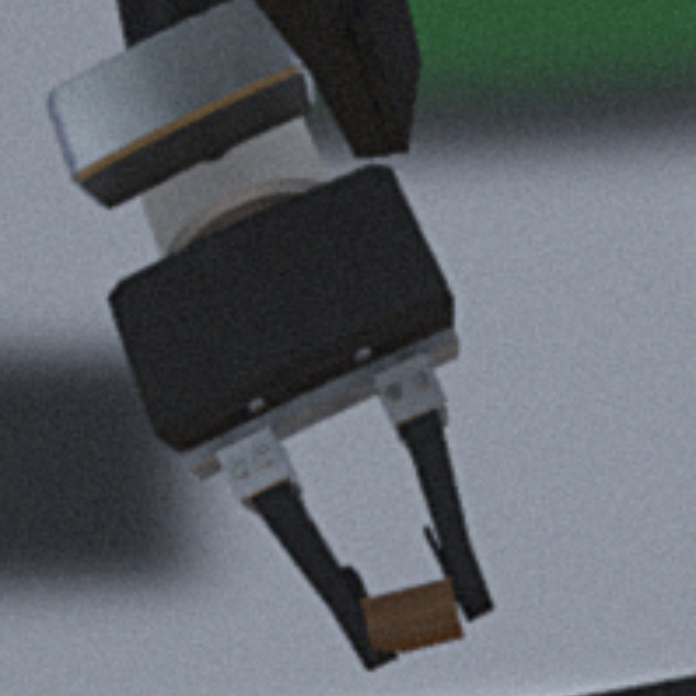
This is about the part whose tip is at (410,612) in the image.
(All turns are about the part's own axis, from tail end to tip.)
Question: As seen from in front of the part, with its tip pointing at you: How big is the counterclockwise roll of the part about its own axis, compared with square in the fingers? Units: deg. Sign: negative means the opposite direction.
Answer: -12
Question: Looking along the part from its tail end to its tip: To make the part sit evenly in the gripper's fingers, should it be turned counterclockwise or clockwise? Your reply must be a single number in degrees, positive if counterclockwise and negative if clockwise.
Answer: -12
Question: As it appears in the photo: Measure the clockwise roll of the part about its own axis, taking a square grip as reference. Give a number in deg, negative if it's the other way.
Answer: 12
